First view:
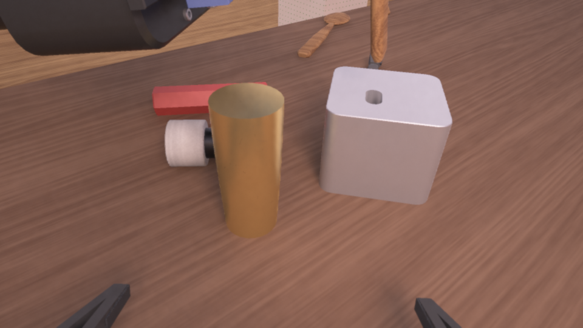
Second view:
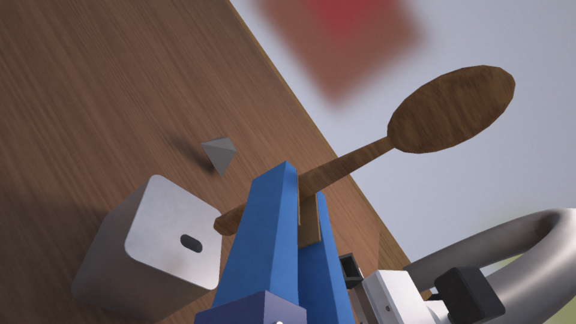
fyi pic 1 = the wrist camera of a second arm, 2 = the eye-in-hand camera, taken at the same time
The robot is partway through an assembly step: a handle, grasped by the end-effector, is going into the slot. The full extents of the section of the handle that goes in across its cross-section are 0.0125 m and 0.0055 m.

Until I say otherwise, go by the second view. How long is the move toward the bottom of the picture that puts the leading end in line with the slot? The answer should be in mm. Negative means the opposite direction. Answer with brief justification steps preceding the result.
Leading end at (218, 229), slot at (191, 243)
Gap along the axis ≈ 19.3 mm
Pushed straight in, it lands at (194, 246)
Its miss has a component of 3.6 px toward the bottom of the picture
Scale that way ≈ 1.83 px/mm
Offset = 3.6 / 1.83 = 2.0 mm
=> -2.0

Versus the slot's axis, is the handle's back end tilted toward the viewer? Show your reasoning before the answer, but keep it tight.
If it were straight, the handle would be seen about 52° from end-on
It's seen about 46° from end-on
Its back end leans 52 - 46 = 6° toward the viewer, so its leading end points away from the viewer
=> yes

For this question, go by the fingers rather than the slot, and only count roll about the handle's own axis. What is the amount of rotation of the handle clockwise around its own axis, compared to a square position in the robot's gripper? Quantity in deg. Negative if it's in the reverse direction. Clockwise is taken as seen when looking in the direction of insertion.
+13

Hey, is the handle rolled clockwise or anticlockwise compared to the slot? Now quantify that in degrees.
clockwise, 13 degrees

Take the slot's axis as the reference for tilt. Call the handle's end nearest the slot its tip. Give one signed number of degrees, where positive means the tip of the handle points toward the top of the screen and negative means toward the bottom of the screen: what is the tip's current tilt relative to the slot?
6

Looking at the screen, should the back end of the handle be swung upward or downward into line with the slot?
upward
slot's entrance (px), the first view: (373, 96)
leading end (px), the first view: (378, 59)
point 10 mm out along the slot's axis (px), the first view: (377, 77)
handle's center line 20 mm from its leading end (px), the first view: (379, 13)
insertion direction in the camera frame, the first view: [-0.03, 0.80, 0.60]
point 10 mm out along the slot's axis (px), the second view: (204, 235)
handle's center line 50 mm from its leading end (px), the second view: (293, 191)
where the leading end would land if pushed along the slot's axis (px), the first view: (371, 98)

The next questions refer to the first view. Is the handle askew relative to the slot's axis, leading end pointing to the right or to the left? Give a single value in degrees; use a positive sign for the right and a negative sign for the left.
+9

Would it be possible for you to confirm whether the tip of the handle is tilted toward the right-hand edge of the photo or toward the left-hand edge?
It is tilted toward the right-hand edge.
